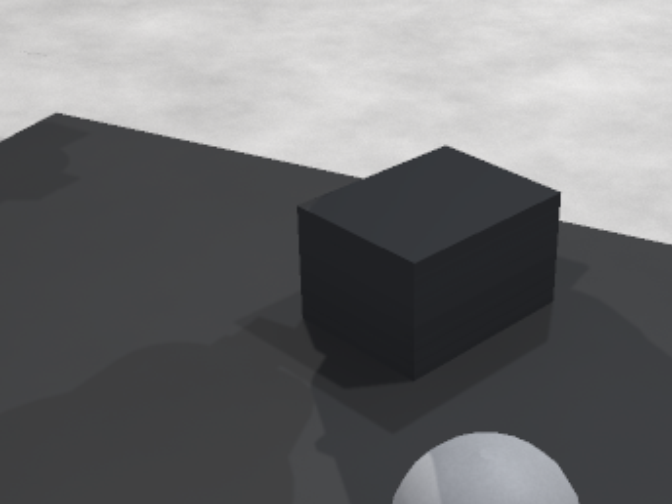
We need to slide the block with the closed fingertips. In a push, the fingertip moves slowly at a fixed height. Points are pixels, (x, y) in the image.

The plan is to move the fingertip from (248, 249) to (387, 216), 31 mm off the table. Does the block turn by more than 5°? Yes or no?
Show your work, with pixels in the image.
In the image, it goes mostly right.
The center of mass is at (430, 255). Projected to the push's height, it's at (431, 218).
The push's line passes above the center of mass.
Pushing right, above the center of mass, turns it clockwise.
Answer: Yes
